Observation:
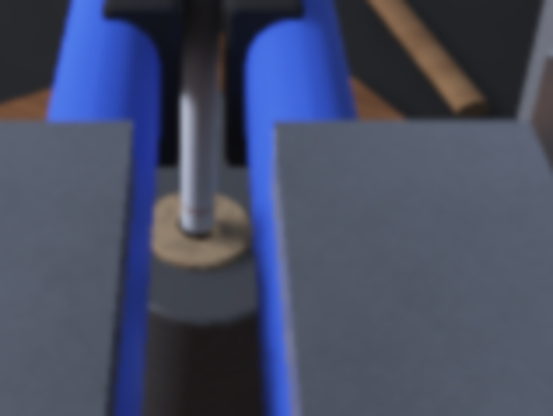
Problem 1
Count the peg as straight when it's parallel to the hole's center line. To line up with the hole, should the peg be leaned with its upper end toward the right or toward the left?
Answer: Its upper end should be leaned toward the right.
